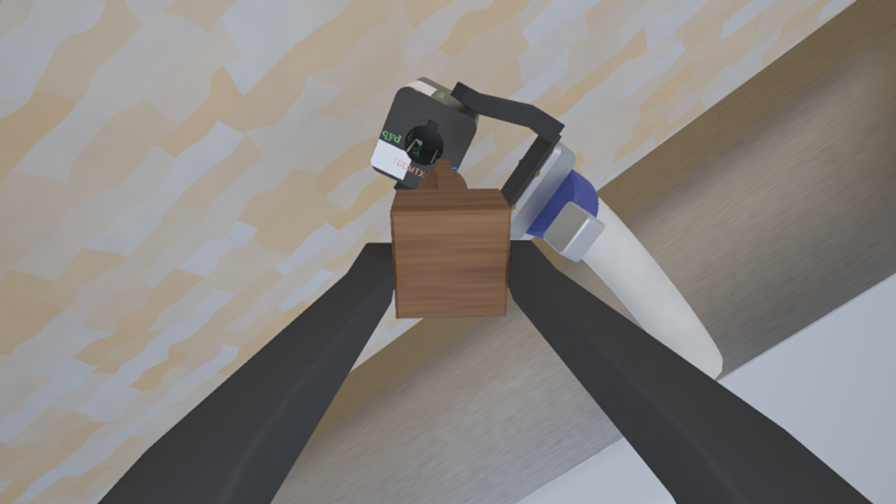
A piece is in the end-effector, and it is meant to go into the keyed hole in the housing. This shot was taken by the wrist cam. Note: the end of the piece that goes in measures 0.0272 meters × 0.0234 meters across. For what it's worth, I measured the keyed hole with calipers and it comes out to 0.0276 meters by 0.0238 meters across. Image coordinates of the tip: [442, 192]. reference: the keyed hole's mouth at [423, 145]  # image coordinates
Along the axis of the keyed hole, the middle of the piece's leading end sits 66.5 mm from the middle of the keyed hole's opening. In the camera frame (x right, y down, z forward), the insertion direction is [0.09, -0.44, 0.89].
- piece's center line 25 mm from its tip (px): [444, 207]
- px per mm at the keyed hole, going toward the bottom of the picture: 1.7
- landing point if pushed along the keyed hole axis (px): [454, 157]
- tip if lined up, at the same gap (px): [403, 177]
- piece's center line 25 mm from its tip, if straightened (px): [436, 211]
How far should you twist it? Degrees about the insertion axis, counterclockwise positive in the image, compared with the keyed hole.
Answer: -25
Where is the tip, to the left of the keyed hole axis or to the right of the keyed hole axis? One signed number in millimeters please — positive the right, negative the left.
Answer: +18.4
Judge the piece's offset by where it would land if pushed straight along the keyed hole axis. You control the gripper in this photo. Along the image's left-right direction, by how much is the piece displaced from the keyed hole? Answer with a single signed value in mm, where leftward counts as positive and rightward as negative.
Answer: -18.4 mm
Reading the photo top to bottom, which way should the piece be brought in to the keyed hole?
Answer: Toward the top
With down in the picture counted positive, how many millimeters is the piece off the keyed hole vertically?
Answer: 6.6 mm
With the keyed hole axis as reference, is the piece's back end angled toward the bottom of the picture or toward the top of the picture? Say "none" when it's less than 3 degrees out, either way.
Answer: up
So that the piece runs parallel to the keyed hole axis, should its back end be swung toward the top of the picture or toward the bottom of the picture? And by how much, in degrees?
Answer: down, 5 degrees
